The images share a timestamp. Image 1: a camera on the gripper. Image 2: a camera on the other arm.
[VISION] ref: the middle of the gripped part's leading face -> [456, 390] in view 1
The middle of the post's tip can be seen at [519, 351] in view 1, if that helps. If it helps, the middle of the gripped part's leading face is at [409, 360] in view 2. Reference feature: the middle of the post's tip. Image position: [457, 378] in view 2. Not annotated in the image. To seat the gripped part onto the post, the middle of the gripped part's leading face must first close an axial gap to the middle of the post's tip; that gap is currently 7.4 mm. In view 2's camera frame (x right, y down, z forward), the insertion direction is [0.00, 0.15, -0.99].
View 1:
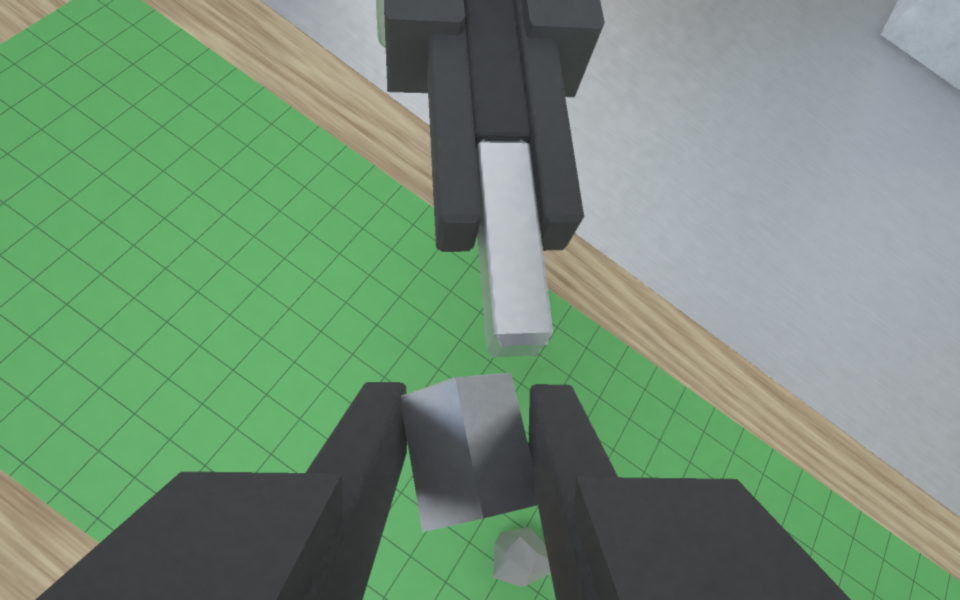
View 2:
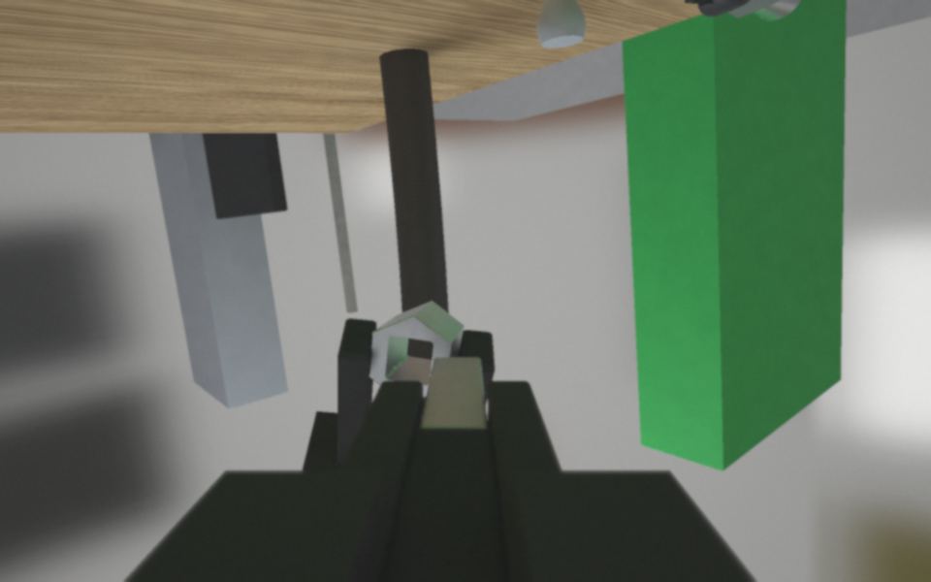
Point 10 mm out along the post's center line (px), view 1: [524, 396]
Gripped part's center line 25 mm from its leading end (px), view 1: [481, 512]
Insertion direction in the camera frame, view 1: [-0.07, -0.93, 0.36]
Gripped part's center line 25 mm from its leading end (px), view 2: [427, 340]
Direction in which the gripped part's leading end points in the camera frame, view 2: [-0.14, 0.14, -0.98]
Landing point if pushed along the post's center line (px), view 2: [406, 368]
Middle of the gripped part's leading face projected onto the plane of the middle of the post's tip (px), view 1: [454, 357]

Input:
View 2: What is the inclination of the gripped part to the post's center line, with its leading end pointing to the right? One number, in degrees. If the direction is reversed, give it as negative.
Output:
-8

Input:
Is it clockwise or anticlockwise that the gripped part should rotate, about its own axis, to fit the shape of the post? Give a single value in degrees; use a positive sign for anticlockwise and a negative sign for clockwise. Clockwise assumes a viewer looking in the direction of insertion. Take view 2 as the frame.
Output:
-7
